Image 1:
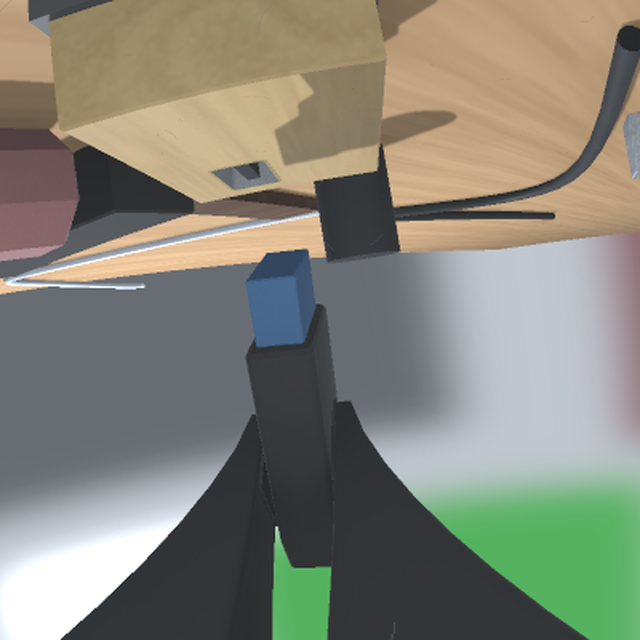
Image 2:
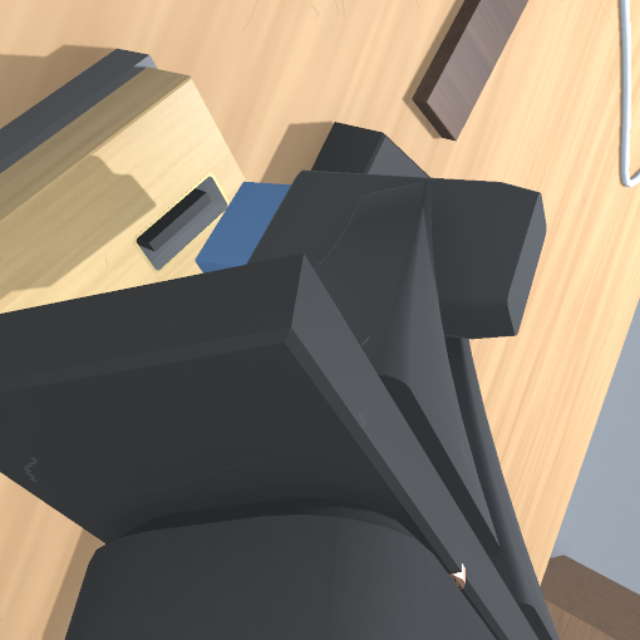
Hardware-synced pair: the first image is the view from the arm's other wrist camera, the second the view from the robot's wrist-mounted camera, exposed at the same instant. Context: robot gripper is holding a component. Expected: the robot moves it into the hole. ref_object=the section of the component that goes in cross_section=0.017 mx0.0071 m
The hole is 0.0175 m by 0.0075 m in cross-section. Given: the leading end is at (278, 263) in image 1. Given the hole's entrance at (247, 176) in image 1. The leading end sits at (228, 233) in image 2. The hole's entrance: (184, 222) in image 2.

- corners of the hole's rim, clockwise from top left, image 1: (210, 171), (263, 160), (279, 181), (234, 190)
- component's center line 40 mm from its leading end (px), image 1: (313, 489)
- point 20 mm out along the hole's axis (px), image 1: (268, 304)
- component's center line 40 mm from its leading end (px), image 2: (465, 256)
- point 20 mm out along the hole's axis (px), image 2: (262, 252)
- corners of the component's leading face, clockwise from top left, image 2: (242, 180), (259, 210), (213, 289), (193, 260)
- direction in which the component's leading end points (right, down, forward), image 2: [-0.94, -0.09, 0.34]
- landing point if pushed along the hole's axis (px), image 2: (174, 213)
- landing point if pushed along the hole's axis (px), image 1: (263, 172)
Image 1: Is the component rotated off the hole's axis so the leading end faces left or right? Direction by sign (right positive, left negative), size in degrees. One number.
0.9
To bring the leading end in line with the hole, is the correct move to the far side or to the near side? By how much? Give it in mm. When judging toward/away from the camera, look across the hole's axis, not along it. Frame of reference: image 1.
far side, 1 mm
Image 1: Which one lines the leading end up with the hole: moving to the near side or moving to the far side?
far side
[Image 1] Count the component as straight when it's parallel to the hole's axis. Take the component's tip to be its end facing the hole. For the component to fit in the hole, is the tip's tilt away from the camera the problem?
No
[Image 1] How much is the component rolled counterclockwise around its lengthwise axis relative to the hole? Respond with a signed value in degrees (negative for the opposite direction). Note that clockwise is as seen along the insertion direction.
3.9
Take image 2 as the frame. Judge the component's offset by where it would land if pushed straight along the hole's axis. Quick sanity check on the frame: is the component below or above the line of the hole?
Above
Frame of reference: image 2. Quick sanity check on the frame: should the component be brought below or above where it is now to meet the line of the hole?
Below
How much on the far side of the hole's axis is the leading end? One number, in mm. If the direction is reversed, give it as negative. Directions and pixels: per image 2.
-3
